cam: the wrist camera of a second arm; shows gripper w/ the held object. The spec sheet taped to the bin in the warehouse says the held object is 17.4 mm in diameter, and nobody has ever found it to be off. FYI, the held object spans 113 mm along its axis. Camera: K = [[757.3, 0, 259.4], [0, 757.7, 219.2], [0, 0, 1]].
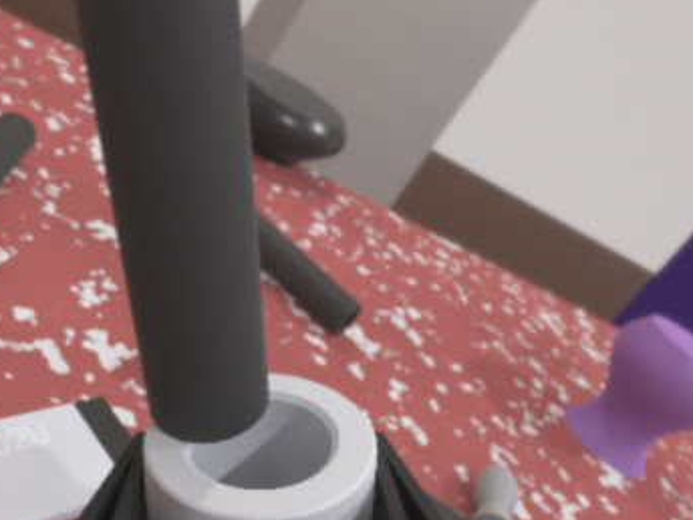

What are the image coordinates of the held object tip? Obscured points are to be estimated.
(209, 397)
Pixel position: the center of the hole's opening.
(259, 435)
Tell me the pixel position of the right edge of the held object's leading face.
(269, 393)
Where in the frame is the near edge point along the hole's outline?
(263, 484)
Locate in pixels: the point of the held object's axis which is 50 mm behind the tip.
(165, 62)
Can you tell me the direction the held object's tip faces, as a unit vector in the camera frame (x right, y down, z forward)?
[0.06, 0.86, 0.51]
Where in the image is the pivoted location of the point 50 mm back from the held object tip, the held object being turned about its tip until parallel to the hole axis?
(199, 44)
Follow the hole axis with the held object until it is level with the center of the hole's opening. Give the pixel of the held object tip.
(209, 407)
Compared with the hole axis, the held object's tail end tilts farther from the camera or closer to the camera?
Closer
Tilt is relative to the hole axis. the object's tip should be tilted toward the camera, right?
yes
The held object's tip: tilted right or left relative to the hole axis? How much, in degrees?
Right, 4°
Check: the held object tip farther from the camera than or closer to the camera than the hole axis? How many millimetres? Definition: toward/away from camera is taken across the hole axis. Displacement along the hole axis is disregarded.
Farther, 6.6 mm
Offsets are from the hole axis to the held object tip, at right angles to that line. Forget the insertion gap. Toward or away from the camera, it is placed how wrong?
Too far away from the camera
